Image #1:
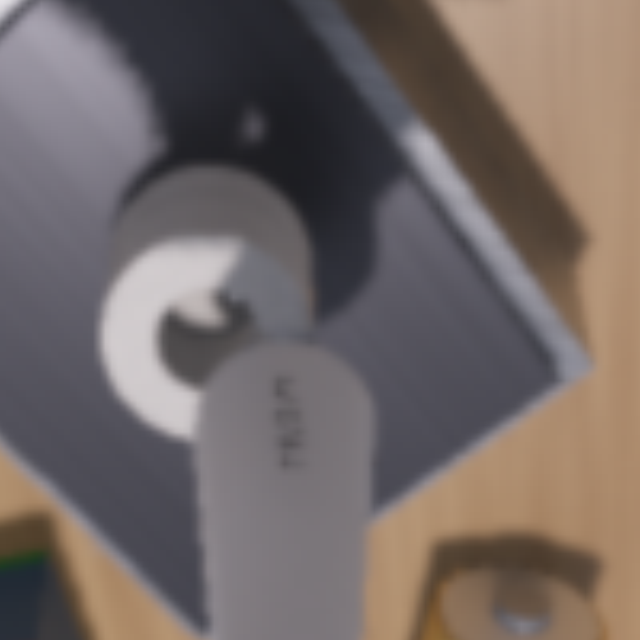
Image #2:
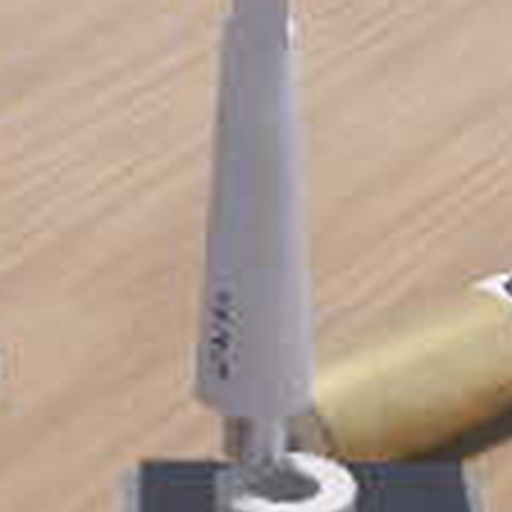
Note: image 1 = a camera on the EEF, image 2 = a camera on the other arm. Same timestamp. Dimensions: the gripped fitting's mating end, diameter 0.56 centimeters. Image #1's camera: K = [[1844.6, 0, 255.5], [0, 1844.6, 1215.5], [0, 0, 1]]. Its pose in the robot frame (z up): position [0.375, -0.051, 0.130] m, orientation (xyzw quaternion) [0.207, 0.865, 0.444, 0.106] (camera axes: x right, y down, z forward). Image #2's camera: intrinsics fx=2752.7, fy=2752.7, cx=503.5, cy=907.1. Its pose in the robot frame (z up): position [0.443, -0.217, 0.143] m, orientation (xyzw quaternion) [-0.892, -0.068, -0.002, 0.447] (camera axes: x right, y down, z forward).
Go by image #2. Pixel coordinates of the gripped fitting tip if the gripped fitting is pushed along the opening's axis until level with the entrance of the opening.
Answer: [253, 465]

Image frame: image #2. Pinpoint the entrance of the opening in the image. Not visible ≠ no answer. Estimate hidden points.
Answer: [285, 485]

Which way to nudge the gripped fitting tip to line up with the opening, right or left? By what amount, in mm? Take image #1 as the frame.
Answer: Left, 4.5 mm

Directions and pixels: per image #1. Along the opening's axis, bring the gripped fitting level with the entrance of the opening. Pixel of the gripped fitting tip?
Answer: [283, 360]

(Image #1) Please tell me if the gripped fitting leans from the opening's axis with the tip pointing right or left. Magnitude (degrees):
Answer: 0 degrees

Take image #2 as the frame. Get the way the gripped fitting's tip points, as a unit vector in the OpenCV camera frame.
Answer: [-0.06, 0.80, 0.60]

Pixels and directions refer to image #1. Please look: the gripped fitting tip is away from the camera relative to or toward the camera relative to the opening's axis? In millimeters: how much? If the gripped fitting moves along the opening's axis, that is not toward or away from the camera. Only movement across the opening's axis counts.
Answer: Away, 1.1 mm

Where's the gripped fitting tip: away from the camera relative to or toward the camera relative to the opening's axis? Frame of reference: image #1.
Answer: Away

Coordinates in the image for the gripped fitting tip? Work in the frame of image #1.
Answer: [283, 372]

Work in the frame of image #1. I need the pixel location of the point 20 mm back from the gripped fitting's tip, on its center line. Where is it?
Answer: [286, 575]

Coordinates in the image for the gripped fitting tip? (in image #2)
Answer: [253, 452]

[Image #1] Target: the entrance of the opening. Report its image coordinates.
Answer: [208, 342]

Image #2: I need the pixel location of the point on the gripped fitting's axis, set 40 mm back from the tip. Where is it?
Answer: [258, 14]

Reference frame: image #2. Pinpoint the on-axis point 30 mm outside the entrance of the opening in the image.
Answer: [291, 165]

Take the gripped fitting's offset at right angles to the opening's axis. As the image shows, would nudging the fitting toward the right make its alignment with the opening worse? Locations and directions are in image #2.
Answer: No
